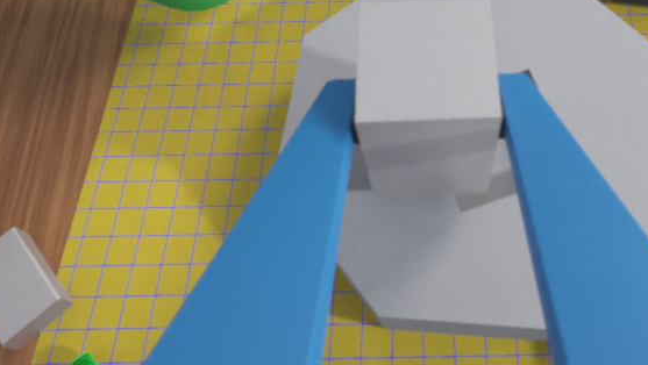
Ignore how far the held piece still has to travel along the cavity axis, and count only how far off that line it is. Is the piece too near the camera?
Yes
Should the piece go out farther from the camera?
Yes
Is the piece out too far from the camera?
No
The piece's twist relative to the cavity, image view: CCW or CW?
CW
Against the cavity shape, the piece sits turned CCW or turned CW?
CW
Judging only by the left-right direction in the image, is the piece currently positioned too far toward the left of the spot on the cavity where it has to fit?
Yes
